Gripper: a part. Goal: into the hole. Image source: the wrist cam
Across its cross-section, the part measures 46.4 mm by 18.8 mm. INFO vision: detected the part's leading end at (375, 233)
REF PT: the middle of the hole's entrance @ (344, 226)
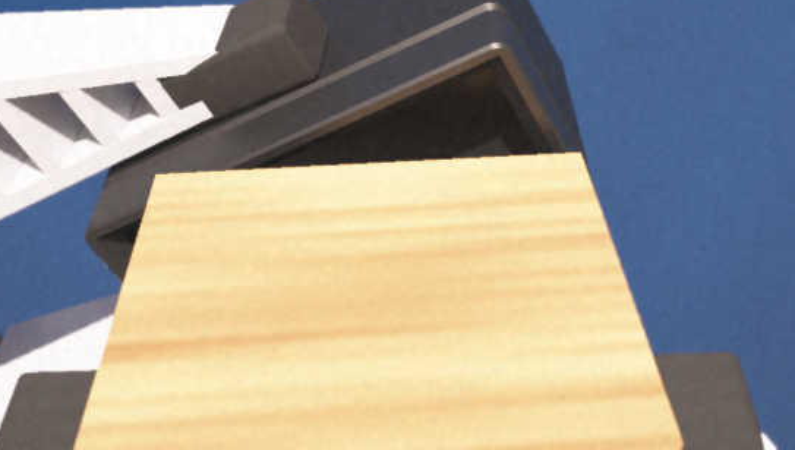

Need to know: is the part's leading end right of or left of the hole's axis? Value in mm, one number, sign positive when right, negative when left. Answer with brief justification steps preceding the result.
Leading end at (375, 233), hole at (344, 226)
Gap along the axis ≈ 4.2 mm
Pushed straight in, it lands at (375, 210)
Its miss has a component of 30.7 px right
Scale that way ≈ 8.57 px/mm
Offset = 30.7 / 8.57 = 3.6 mm
Final answer: +3.6
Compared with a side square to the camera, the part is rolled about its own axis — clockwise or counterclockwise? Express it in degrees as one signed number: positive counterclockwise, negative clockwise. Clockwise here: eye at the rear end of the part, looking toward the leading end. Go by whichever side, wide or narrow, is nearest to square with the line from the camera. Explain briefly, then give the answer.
Across its leading end, its midline runs from (167, 245) to (576, 221)
Square to the camera, that would run from (166, 241) to (576, 225)
So it's rolled about 1° counterclockwise
Final answer: +1
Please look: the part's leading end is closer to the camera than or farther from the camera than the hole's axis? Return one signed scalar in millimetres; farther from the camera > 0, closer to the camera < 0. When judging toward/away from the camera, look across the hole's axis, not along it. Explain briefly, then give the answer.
Leading end at (375, 233), hole at (344, 226)
Gap along the axis ≈ 4.2 mm
Pushed straight in, it lands at (375, 210)
Its miss has a component of 17.2 px closer to the camera
Scale that way ≈ 6.78 px/mm
Offset = 17.2 / 6.78 = 2.5 mm
Final answer: -2.5
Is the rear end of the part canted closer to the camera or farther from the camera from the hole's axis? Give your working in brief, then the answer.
Leading end at (375, 233)
30 mm back along its center line: (380, 422)
If it were straight, that would be at (370, 441)
The difference has a component of 18.5 px closer to the camera
At about 7.72 px/mm, that's 18.5 / 7.72 = 2.4 mm
Its rear end leans asin(2.4 / 30) = 5° that way, so its leading end points farther from the camera
Final answer: closer
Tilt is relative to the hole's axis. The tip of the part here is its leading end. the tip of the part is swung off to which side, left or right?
left
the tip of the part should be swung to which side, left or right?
right
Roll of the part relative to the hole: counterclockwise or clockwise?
clockwise
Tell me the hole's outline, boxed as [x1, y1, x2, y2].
[119, 76, 566, 357]
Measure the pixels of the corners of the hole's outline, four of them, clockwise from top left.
(119, 244), (491, 76), (566, 209), (217, 357)
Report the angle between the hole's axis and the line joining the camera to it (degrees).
38
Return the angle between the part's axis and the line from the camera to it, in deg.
34
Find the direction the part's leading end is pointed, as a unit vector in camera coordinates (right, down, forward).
[-0.09, -0.45, 0.89]
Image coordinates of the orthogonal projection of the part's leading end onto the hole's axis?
(342, 249)
